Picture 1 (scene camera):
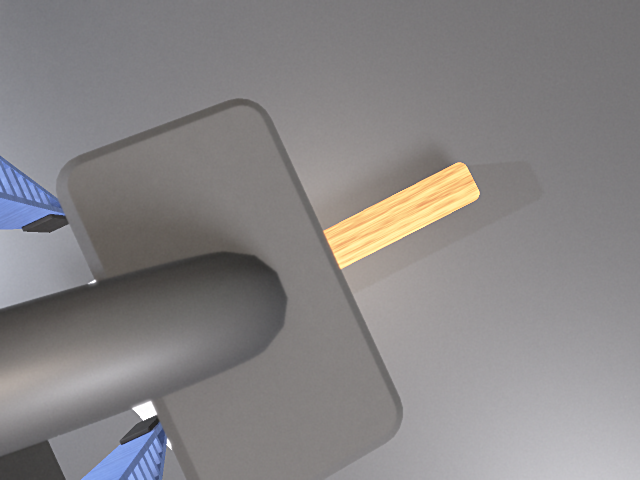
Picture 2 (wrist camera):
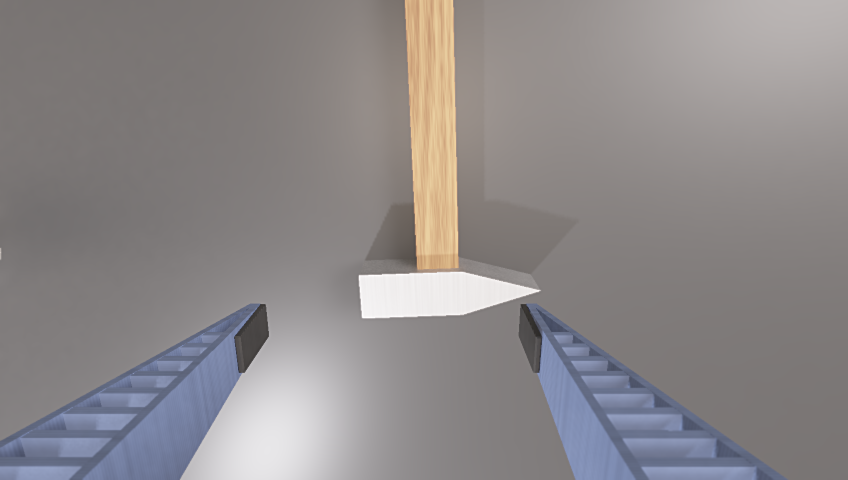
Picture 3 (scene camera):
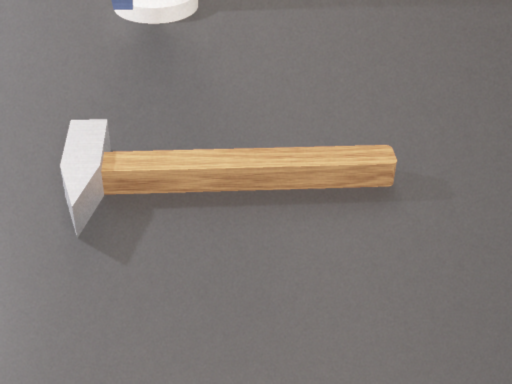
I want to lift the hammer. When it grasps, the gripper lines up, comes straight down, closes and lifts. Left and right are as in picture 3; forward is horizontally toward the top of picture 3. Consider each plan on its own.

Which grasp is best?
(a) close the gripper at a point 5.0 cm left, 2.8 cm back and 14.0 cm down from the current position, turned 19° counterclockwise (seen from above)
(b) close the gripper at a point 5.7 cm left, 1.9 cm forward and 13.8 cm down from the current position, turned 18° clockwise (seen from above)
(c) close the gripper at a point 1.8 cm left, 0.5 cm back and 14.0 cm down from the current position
(c)
